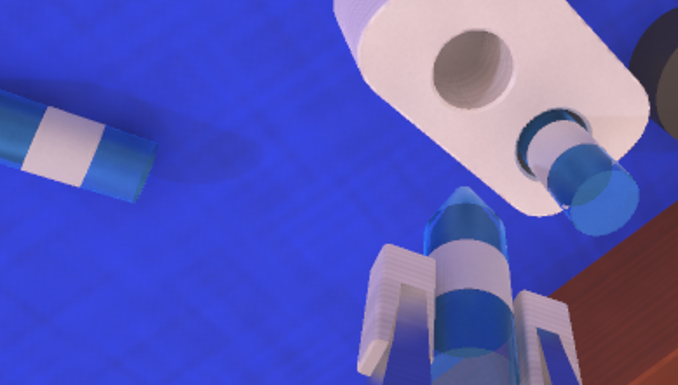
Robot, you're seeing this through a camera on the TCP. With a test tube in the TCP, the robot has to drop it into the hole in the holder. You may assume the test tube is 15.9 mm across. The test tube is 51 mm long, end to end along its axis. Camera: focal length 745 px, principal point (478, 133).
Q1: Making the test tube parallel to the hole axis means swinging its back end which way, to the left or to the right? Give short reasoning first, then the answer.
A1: Tip at (463, 193)
50 mm back along its center line: (468, 381)
If it were straight, that would be at (554, 352)
The difference has a component of 83.3 px to the left
At about 6.26 px/mm, that's 83.3 / 6.26 = 13.3 mm
Its back end leans asin(13.3 / 50) = 15° that way, so its tip points to the right
Final answer: Right
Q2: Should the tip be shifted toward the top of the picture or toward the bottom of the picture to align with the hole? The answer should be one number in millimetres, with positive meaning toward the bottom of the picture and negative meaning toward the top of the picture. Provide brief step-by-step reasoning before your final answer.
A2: Tip at (463, 193), hole at (474, 72)
Gap along the axis ≈ 17.2 mm
Pushed straight in, it lands at (443, 157)
Its miss has a component of 81.1 px toward the bottom of the picture
Scale that way ≈ 3.99 px/mm
Offset = 81.1 / 3.99 = 20.3 mm
Final answer: -20.3
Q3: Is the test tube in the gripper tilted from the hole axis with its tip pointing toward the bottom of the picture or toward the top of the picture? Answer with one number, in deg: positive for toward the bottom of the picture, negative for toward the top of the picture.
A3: -5
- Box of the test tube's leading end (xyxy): [454, 186, 473, 201]
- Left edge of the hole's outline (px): (433, 76)
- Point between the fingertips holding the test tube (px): (471, 288)
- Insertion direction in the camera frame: [-0.30, -0.42, 0.86]
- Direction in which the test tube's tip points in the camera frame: [-0.03, -0.51, 0.86]
